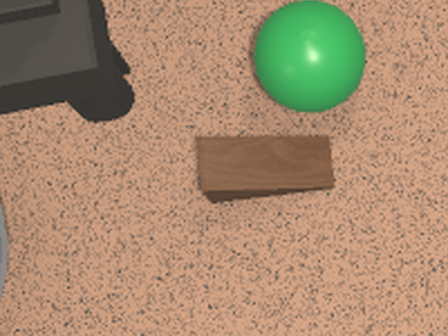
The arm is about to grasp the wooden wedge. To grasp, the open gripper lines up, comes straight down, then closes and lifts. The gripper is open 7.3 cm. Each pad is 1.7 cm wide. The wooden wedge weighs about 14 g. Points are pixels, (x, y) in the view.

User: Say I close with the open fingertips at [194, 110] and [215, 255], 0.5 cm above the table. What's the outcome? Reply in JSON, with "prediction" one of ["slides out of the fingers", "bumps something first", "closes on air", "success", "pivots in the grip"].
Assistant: {"prediction": "success"}
